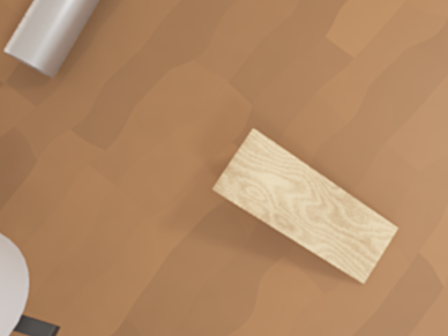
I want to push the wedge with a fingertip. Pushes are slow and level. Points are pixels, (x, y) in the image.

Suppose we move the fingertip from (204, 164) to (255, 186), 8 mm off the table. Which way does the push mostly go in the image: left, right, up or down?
right

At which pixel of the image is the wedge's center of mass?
(291, 198)

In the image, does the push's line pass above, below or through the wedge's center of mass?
Through it

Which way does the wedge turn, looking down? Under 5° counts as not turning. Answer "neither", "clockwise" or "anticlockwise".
neither
